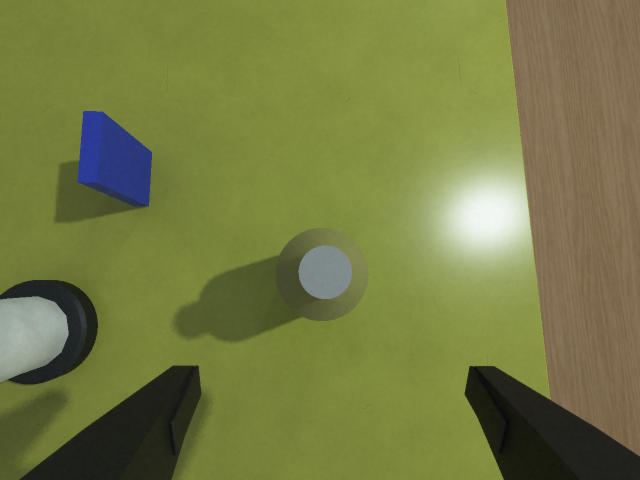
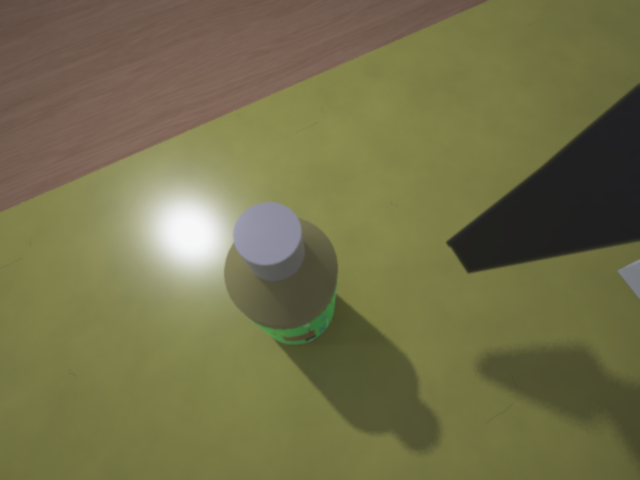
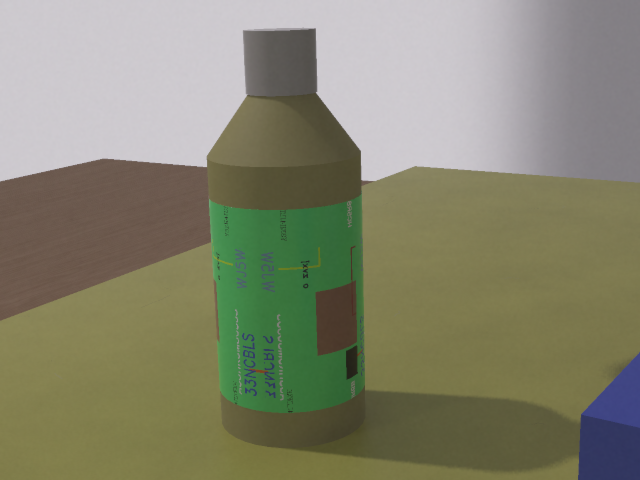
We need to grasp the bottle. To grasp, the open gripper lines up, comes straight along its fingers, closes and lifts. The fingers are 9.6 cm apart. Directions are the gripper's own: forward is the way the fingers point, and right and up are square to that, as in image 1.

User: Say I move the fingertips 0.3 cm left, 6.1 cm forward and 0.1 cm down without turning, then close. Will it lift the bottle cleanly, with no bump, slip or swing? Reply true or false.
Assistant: false

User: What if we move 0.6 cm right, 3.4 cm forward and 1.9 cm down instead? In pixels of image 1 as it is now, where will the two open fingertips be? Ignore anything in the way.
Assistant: (238, 364) and (444, 364)
